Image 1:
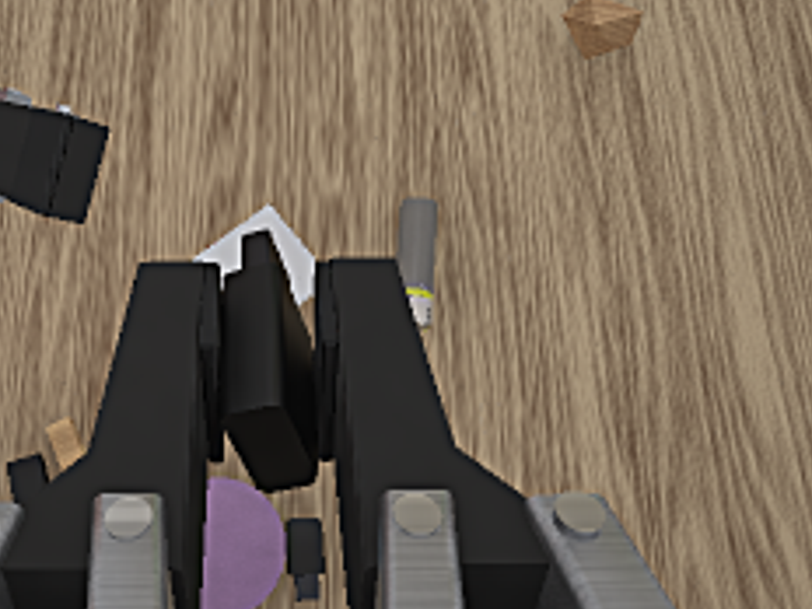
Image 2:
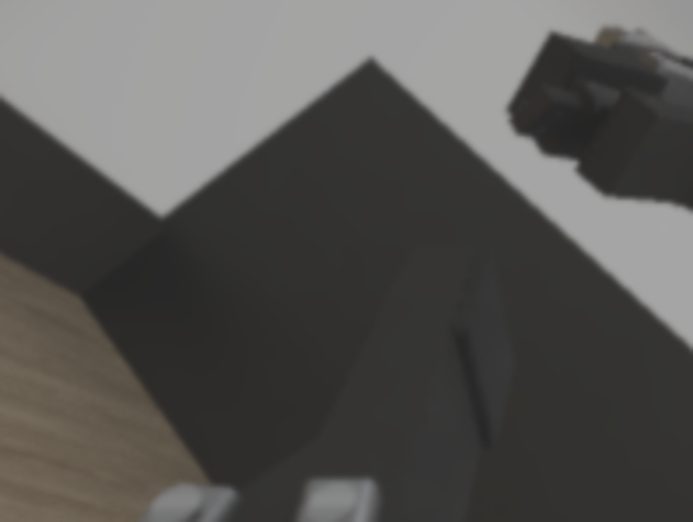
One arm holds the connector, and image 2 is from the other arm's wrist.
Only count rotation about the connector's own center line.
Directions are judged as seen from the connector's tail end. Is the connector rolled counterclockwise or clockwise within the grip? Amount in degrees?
Counterclockwise, 17°
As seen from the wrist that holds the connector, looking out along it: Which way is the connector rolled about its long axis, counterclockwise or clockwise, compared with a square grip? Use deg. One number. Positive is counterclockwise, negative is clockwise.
17
